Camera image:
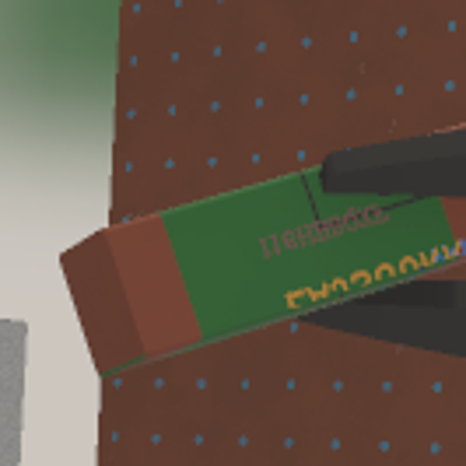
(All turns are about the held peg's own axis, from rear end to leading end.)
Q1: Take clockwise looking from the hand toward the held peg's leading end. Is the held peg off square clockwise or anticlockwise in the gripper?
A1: Anticlockwise
